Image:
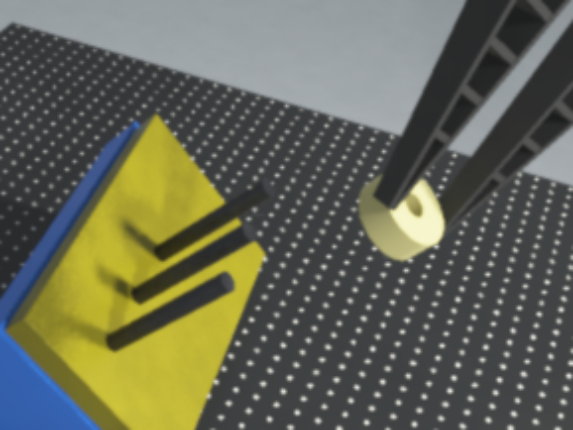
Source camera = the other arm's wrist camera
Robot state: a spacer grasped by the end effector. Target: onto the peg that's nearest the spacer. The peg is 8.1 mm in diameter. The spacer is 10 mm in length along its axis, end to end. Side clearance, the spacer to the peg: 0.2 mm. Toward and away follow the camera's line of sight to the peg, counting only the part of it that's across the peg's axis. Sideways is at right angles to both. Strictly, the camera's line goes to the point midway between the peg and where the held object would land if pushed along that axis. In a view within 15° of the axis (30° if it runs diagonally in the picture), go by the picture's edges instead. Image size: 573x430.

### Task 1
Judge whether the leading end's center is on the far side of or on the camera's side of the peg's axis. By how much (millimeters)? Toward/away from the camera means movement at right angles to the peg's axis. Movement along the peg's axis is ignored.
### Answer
2.3 mm to the far side
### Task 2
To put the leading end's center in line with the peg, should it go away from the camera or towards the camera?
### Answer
towards
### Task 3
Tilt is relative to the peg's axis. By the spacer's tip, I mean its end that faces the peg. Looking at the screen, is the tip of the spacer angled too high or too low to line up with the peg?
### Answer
Too low
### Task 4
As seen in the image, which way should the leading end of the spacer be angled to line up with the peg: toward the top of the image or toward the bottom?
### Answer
top
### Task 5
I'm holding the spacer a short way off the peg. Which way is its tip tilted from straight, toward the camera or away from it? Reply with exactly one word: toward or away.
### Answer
away
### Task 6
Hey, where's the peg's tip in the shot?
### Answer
(228, 281)
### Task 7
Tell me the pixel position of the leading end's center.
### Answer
(387, 221)
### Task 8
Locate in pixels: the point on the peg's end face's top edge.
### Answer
(223, 271)
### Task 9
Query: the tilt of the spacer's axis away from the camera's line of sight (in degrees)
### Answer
60.1
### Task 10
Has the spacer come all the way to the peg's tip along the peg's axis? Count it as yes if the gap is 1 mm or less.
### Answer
no
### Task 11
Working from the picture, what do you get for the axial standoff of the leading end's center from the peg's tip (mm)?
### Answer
58.1
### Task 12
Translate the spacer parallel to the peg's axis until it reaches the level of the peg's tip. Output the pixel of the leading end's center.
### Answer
(239, 297)
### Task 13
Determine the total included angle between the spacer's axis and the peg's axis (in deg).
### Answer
10.1
